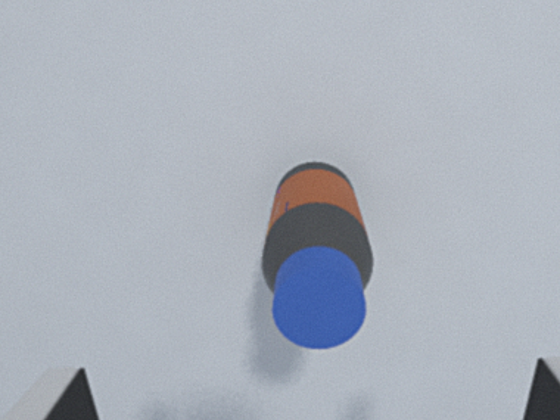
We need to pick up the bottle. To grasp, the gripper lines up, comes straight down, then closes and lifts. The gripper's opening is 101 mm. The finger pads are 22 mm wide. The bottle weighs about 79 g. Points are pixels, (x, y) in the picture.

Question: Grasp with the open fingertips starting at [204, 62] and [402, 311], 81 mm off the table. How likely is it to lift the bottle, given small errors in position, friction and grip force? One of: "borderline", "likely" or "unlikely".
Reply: borderline
